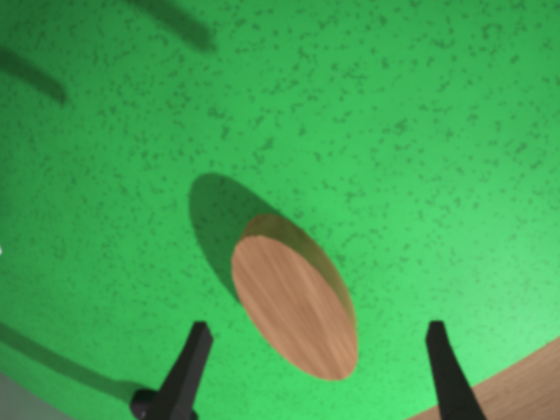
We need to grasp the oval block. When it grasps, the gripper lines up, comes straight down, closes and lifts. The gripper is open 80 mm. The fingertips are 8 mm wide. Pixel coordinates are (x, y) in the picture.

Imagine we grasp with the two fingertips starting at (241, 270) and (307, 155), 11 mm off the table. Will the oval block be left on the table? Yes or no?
Yes
